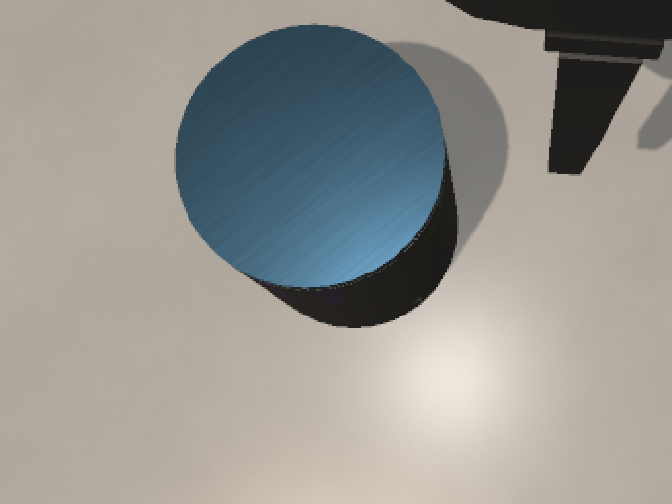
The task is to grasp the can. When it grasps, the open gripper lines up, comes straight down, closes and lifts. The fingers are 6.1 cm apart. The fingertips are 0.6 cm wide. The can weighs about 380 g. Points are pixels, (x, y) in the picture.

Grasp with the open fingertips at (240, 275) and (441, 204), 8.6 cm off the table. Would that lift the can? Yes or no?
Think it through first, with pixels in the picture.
Way in: a finger hits the can at (438, 177).
Answer: No
